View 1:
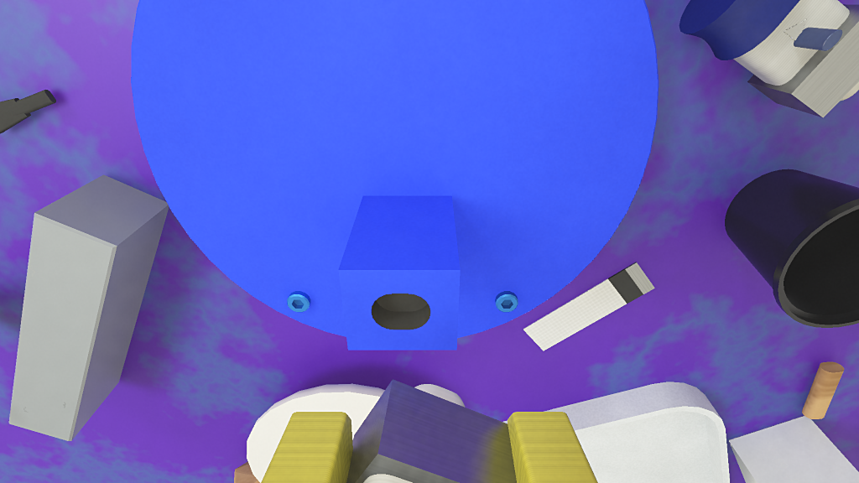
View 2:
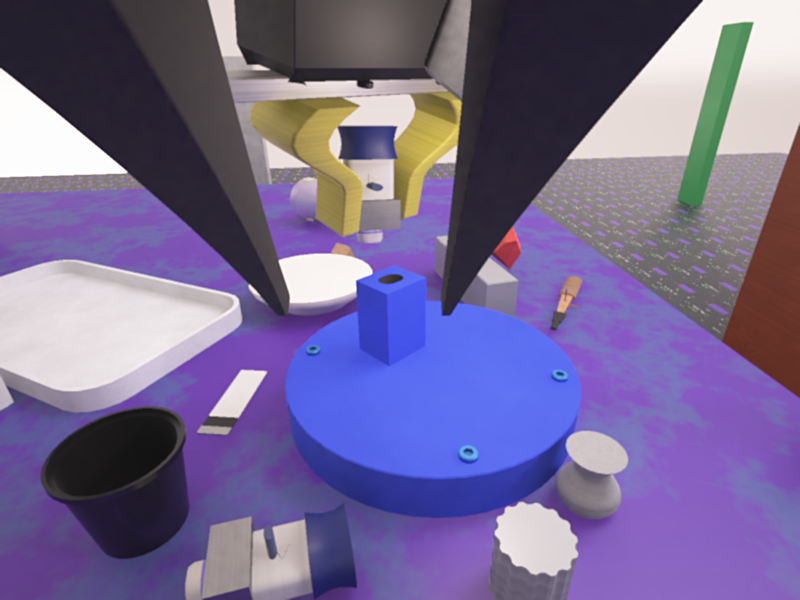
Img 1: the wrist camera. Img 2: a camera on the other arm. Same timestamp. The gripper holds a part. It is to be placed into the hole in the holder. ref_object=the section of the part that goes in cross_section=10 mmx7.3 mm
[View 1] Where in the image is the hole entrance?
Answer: (400, 312)
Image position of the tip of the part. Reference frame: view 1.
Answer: (436, 399)
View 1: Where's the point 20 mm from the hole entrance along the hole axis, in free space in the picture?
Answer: (393, 396)
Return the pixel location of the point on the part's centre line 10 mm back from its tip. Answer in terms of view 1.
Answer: (430, 459)
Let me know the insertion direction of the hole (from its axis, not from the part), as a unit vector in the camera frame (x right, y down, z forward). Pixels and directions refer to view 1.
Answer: [0.00, -0.49, 0.87]
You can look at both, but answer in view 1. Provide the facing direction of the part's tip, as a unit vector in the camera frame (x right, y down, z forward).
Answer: [0.09, -0.55, 0.83]
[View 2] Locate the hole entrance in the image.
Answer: (390, 278)
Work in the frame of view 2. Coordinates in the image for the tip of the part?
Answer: (370, 241)
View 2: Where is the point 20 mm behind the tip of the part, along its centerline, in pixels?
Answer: (368, 188)
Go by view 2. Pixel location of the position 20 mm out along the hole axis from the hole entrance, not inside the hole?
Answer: (389, 232)
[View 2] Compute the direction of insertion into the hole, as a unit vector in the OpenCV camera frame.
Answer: [0.02, 0.90, 0.45]
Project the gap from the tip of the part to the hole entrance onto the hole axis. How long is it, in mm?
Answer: 16.9 mm
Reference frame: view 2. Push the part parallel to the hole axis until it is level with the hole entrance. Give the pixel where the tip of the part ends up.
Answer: (371, 280)
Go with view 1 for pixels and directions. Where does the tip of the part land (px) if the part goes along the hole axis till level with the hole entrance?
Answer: (434, 329)
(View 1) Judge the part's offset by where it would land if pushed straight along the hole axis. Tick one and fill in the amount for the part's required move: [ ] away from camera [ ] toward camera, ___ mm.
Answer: Toward camera, 4.1 mm
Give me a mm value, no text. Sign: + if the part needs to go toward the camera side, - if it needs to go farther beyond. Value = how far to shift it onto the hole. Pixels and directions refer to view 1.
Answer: 4.1
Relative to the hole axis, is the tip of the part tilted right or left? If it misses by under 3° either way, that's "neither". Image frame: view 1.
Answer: Right
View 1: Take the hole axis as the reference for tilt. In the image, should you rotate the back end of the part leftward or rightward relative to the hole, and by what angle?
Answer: Rightward, 5°
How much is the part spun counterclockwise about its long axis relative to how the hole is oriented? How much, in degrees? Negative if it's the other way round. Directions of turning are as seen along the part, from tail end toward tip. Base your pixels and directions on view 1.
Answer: -26
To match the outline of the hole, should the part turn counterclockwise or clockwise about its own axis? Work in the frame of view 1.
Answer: Counterclockwise
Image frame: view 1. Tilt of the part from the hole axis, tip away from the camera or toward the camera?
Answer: Toward
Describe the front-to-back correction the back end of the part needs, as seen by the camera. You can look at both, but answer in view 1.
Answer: Leaning toward the camera
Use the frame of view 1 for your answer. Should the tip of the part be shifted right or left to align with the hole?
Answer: Left
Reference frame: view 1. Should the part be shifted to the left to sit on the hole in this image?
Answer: Yes
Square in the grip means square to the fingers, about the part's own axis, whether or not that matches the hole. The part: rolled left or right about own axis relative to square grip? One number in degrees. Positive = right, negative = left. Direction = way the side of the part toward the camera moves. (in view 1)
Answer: 26
